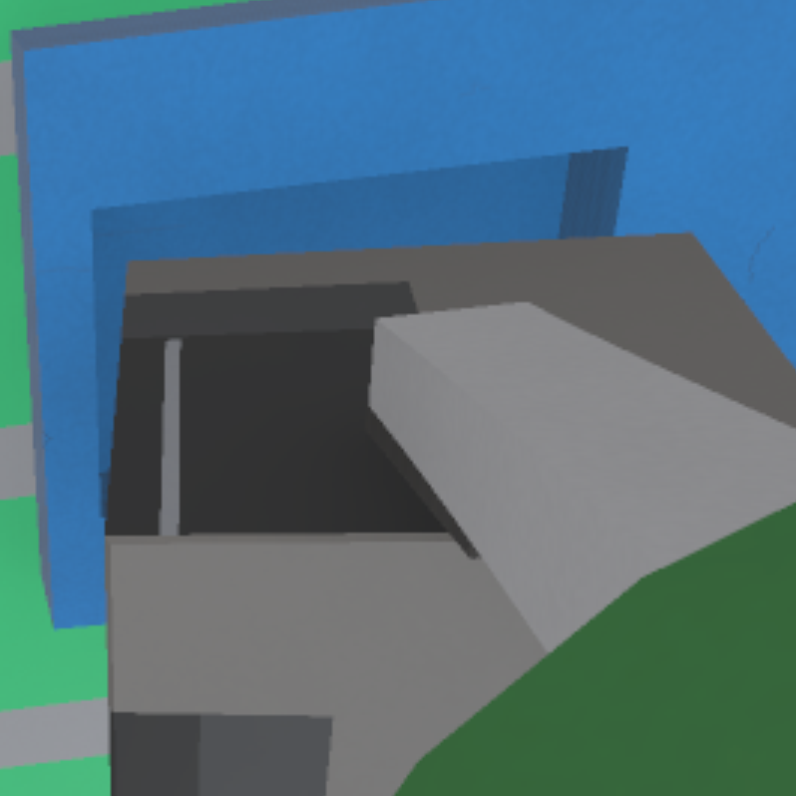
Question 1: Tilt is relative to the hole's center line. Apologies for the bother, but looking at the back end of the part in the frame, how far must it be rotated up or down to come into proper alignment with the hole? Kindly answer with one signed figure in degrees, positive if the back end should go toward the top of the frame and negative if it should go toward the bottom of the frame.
+7°
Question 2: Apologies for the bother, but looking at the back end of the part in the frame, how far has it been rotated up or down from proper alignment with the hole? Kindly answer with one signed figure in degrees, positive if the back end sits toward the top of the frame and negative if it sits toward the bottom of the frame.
-7°
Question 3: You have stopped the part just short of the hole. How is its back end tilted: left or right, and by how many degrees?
Left, 10°
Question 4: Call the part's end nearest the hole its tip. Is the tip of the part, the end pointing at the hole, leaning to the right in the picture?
Yes
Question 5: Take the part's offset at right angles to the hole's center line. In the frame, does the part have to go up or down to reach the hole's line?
It has to go up in the frame.
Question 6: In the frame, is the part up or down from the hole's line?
It's down from the line in the frame.
